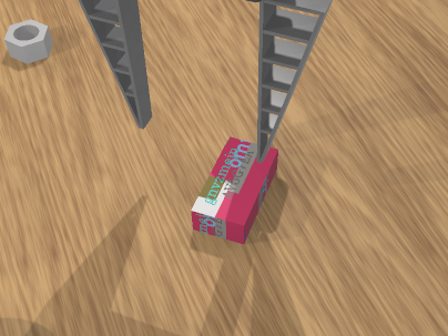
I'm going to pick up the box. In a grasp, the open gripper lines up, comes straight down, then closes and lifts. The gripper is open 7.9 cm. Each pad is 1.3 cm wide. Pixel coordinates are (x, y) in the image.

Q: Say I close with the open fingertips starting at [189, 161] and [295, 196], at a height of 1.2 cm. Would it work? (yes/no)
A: yes
